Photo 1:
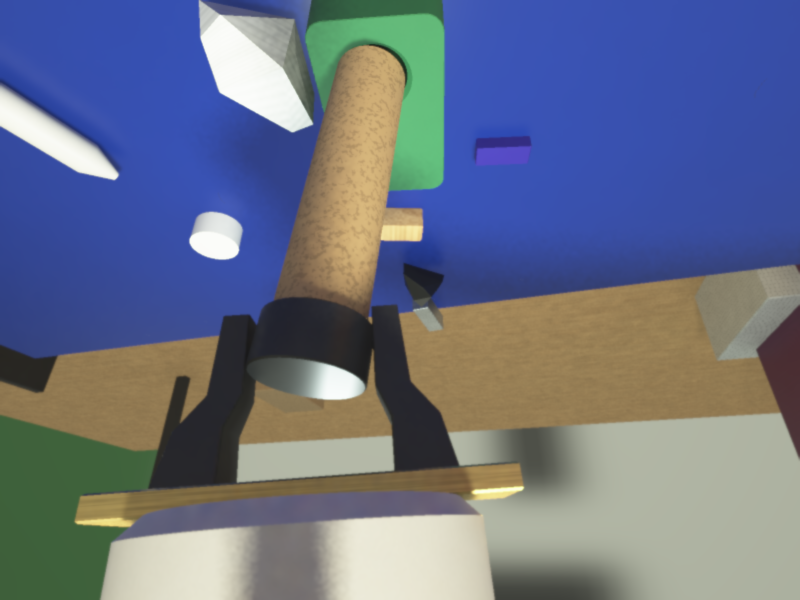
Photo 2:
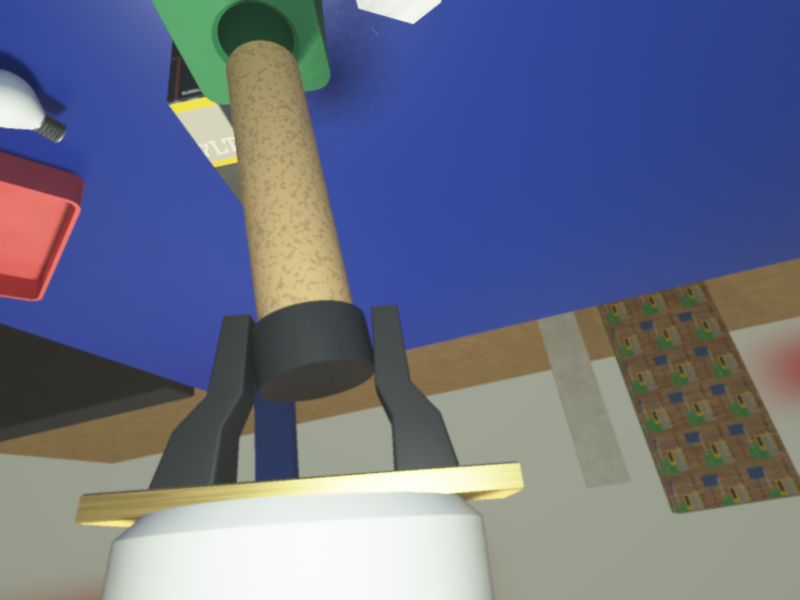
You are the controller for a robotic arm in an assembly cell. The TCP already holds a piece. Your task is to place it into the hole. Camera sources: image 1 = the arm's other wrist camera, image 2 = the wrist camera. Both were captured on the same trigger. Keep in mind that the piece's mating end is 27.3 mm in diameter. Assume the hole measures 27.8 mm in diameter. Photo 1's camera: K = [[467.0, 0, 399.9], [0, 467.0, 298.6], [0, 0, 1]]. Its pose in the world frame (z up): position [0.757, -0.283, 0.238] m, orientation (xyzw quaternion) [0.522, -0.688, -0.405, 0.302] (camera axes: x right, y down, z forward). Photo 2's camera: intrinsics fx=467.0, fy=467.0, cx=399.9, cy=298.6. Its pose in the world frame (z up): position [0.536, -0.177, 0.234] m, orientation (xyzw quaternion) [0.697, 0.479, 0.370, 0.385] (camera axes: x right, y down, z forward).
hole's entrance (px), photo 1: [374, 79]
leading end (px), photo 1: [370, 78]
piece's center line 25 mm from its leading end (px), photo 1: [361, 122]
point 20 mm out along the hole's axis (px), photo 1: [372, 111]
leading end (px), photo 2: [263, 74]
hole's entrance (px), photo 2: [256, 42]
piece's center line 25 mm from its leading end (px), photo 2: [272, 120]
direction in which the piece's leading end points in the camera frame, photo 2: [-0.24, -0.87, 0.43]
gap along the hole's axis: 0.92 cm
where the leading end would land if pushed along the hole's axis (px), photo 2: [263, 58]
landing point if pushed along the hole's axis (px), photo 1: [371, 64]

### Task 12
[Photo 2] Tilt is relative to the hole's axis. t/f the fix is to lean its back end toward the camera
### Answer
false

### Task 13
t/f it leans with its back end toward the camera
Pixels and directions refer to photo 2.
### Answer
true

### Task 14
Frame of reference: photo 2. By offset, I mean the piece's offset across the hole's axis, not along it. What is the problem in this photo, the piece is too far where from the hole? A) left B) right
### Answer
B

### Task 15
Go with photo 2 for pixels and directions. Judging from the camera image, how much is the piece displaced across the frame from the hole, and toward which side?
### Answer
2.3 mm toward the right

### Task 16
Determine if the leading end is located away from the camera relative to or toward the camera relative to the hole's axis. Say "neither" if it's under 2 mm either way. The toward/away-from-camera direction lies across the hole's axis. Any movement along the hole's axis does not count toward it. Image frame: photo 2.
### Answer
away

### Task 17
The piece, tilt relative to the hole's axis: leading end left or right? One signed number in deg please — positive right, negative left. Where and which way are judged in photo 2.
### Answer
-5
